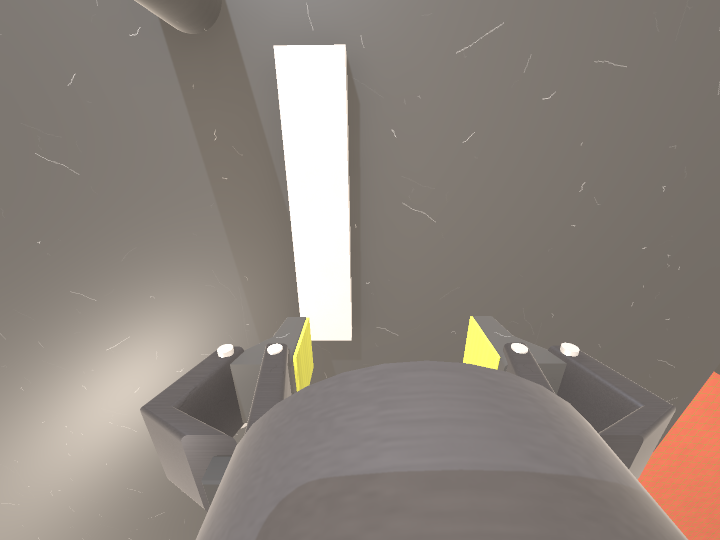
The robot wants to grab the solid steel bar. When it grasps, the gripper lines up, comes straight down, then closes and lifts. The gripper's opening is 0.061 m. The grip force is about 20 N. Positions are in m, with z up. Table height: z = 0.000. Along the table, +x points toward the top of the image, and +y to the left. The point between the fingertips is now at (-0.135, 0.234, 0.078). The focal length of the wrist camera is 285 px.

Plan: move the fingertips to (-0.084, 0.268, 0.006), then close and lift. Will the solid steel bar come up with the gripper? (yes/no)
yes

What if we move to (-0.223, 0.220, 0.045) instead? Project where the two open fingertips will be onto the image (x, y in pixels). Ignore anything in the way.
(352, 428) and (451, 428)

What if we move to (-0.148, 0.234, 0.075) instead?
(314, 363) and (459, 363)

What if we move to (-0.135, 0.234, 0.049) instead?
(321, 307) and (446, 306)

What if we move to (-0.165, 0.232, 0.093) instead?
(315, 428) and (473, 428)

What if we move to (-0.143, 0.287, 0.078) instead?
(183, 356) and (333, 356)

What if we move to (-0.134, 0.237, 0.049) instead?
(315, 304) and (440, 303)

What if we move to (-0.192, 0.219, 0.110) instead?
(349, 525) and (516, 525)
